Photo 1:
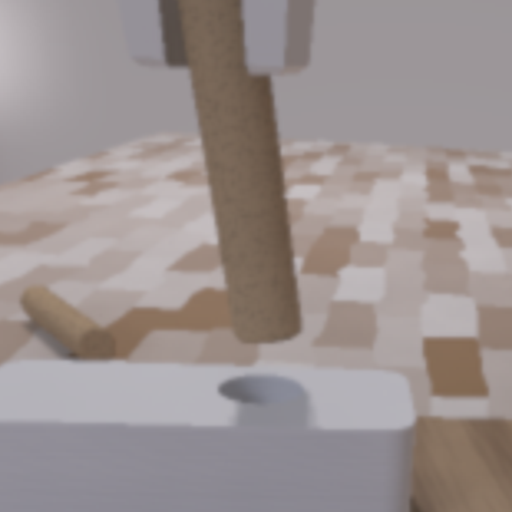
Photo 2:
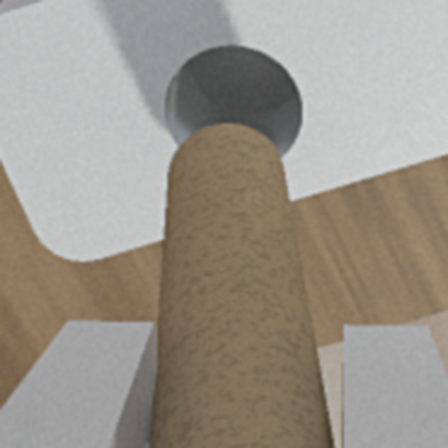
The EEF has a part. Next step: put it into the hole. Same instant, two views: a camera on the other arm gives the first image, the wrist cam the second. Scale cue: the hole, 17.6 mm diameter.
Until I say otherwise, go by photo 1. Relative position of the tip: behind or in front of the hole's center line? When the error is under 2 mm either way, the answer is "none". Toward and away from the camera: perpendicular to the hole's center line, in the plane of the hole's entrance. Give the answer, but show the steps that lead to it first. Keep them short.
Photo 1: tip at (269,336), hole at (261,388)
Photo 2: tip at (226,175), hole at (233,111)
Let g be the gap along the axis, d the offset away from photo 1's camera, and s the offset to the right in photo 1
s ≈ 2.0 mm
In photo 1 it looks 10.4 mm out along the axis: 0.94 g + 0.33 d = 10.4
In photo 2 it looks 1.2 mm across the axis (right is positive): 0.63 d - 0.77 s = 1.2
Solving: g = 9.5 mm, d = 4.3 mm
So: Behind
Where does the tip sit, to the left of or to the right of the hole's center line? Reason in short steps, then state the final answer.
Tip at (269,336), hole at (261,388)
Gap along the axis ≈ 9.5 mm
Pushed straight in, it lands at (270,381)
Its miss has a component of 9.7 px to the right
Scale that way ≈ 4.88 px/mm
Offset = 9.7 / 4.88 = 2.0 mm
So: Right
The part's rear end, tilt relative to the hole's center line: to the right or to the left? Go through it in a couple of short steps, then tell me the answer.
Tip at (269,336)
50 mm back along its center line: (226,45)
If it were straight, that would be at (260,44)
The difference has a component of 34.1 px to the left
At about 5.88 px/mm, that's 34.1 / 5.88 = 5.8 mm
Its rear end leans asin(5.8 / 50) = 7° that way, so its tip points to the right
So: Left
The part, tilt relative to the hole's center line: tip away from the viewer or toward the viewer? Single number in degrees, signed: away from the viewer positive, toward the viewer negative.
-2
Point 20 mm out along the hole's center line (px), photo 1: (257,287)
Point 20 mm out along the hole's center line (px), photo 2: (216,173)
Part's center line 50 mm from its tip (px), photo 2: (240,419)
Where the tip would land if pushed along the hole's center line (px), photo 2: (234,145)
